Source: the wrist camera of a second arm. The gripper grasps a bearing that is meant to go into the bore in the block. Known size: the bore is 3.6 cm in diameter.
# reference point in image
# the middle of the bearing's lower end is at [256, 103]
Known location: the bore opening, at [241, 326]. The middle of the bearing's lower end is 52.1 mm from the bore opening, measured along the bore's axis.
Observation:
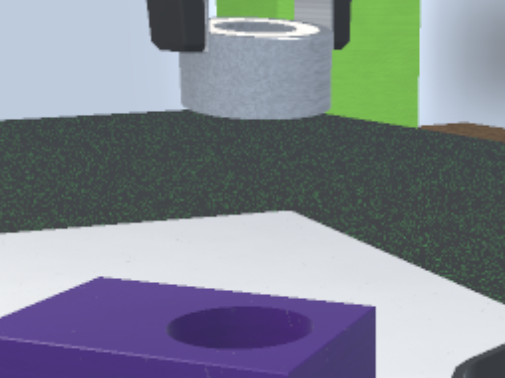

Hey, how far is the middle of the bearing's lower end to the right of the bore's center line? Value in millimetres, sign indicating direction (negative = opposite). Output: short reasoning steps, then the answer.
Leading end at [256, 103], bore at [241, 326]
Gap along the axis ≈ 52.1 mm
Pushed straight in, it lands at [263, 313]
Its miss has a component of 22.7 px to the right
Scale that way ≈ 4.04 px/mm
Offset = 22.7 / 4.04 = 5.6 mm
=> 5.6
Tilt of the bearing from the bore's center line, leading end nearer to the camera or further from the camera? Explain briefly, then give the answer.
If it were straight, the bearing would be seen about 84° from end-on
It's seen about 79° from end-on
Its tail end leans 84 - 79 = 5° nearer to the camera, so its leading end points further from the camera
=> further
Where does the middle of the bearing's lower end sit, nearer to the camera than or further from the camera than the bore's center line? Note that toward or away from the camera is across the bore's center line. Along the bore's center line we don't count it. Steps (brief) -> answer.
Leading end at [256, 103], bore at [241, 326]
Gap along the axis ≈ 52.1 mm
Pushed straight in, it lands at [263, 313]
Its miss has a component of 12.4 px further from the camera
Scale that way ≈ 1.14 px/mm
Offset = 12.4 / 1.14 = 10.9 mm
=> further
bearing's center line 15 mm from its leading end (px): [255, 38]
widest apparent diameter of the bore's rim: 148 px
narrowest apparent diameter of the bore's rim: 43 px
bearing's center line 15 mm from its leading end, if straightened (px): [254, 37]
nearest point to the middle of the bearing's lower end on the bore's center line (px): [232, 108]
